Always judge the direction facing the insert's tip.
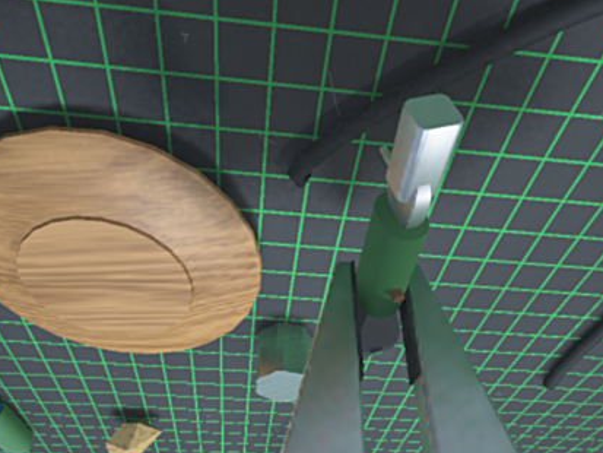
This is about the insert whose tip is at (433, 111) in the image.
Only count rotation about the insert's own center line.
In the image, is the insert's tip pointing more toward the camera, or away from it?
toward
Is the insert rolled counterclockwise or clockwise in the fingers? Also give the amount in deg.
counterclockwise, 15.1°
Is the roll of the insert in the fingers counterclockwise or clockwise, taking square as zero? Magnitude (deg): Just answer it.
counterclockwise, 15.1°
